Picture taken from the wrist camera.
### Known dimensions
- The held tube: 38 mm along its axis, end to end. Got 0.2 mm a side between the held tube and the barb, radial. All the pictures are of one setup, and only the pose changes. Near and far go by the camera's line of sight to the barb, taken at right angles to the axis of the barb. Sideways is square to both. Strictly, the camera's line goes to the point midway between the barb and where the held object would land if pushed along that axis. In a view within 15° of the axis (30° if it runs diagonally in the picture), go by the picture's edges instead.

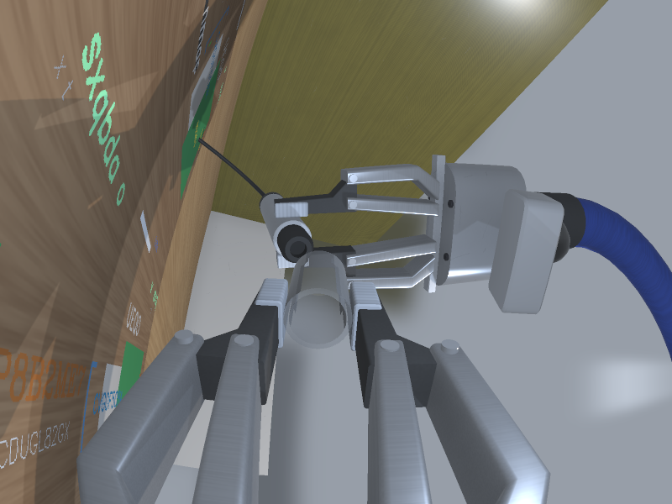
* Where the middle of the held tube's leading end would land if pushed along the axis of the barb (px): (301, 248)
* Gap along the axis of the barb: 38.4 mm

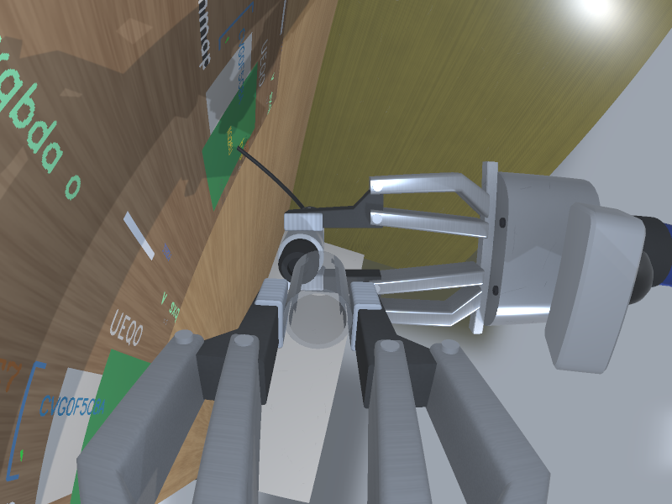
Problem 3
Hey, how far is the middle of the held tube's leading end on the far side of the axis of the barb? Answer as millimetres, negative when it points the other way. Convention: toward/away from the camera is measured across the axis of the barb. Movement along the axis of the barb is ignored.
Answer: 0.7
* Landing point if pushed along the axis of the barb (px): (319, 272)
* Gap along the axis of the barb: 3.8 mm

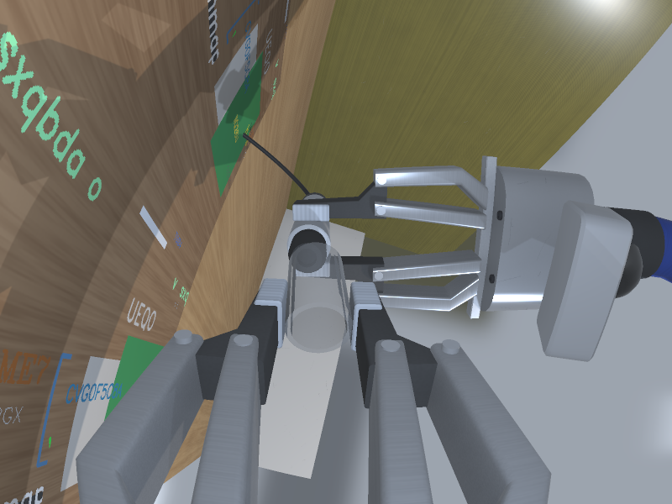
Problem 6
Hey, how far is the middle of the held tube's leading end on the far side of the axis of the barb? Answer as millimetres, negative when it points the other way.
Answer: -2.6
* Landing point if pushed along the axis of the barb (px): (316, 253)
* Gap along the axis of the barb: 15.8 mm

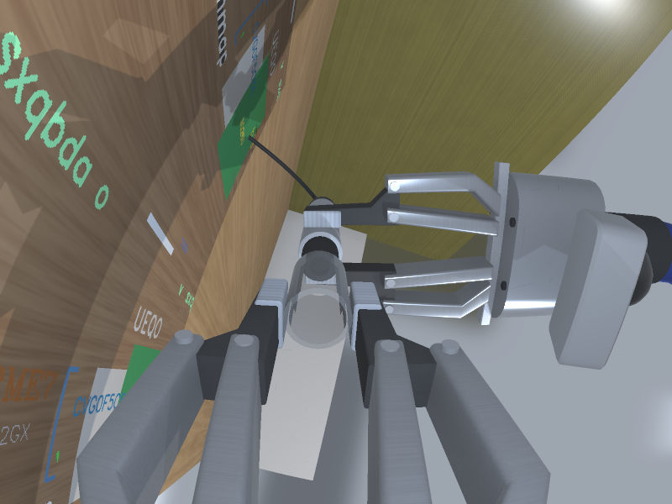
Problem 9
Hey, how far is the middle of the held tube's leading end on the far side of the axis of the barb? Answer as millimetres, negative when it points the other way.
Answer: 0.0
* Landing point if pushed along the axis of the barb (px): (319, 266)
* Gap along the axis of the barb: 10.9 mm
